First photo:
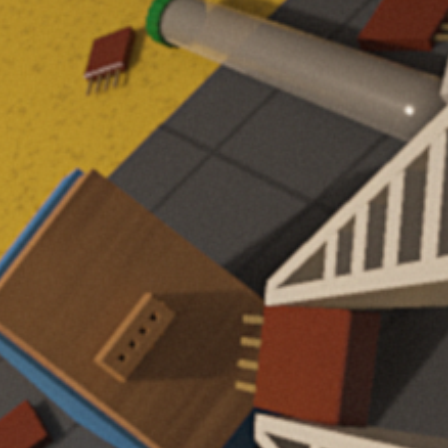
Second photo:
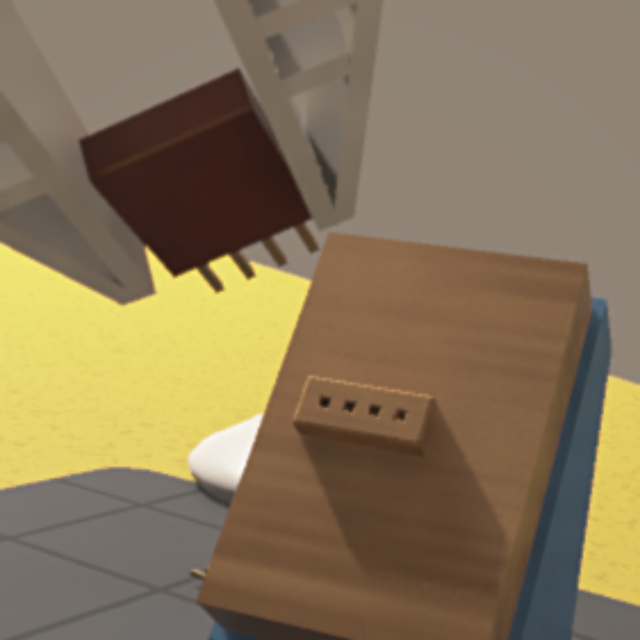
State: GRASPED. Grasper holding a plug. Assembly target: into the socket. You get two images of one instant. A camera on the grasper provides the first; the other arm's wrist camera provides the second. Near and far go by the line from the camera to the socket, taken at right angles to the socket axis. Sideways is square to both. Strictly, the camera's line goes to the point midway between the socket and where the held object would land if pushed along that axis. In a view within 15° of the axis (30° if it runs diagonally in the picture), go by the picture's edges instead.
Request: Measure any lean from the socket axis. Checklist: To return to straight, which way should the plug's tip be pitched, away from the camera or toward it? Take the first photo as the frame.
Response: The tip should be pitched 5.5° away from the camera.
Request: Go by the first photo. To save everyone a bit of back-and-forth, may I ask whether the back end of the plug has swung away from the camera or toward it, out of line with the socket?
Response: Away
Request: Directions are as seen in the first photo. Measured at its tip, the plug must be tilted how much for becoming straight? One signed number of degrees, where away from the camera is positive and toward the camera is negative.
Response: +5.5°
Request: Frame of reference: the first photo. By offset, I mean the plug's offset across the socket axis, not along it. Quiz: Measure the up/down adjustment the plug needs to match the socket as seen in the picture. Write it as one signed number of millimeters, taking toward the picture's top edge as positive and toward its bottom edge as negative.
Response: +2.3 mm
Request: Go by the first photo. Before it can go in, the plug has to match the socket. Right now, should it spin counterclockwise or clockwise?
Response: clockwise
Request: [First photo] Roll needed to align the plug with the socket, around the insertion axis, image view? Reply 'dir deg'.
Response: cw 33.5
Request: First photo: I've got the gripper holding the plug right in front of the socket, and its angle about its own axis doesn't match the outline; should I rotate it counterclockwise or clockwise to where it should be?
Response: Rotate it 33.5° clockwise.
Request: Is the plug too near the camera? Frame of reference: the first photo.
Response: No
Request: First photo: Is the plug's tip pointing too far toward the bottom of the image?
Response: No
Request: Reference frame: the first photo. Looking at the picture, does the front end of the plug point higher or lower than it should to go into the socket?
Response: higher
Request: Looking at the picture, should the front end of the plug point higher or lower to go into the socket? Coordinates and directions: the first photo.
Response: lower
